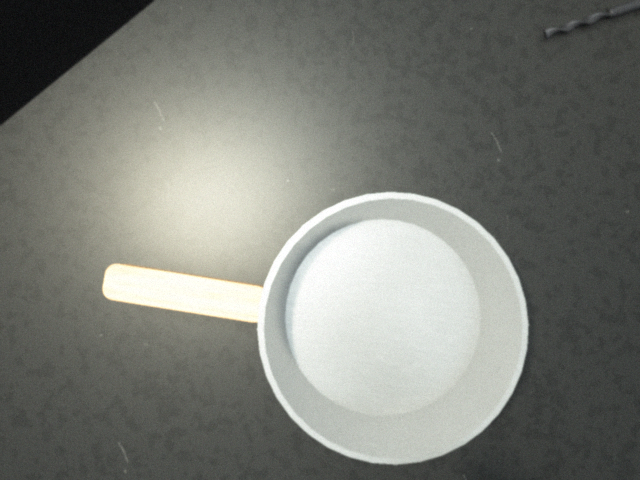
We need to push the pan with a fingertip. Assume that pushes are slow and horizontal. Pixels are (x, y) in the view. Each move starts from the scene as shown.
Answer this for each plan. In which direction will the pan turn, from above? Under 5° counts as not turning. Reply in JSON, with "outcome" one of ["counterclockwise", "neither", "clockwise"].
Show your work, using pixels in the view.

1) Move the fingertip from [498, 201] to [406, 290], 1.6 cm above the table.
Center of mass: [376, 318]
The line of the push goes through the center of mass.
That leaves almost no lever to turn it.
Answer: {"outcome": "neither"}

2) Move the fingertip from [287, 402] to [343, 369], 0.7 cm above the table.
Center of mass: [376, 318]
Looking along the push, its line passes 2.1 cm right of the center of mass.
Pushing on the right turns it counterclockwise.
Answer: {"outcome": "counterclockwise"}

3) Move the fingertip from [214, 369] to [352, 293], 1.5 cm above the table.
Center of mass: [376, 318]
Looking along the push, its line passes 2.2 cm left of the center of mass.
Pushing on the left turns it clockwise.
Answer: {"outcome": "clockwise"}

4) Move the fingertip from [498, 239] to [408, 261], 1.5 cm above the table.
Center of mass: [376, 318]
Looking along the push, its line passes 3.2 cm right of the center of mass.
Pushing on the right turns it counterclockwise.
Answer: {"outcome": "counterclockwise"}

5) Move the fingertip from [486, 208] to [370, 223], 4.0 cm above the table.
Center of mass: [376, 318]
Looking along the push, its line passes 6.3 cm right of the center of mass.
Pushing on the right turns it counterclockwise.
Answer: {"outcome": "counterclockwise"}
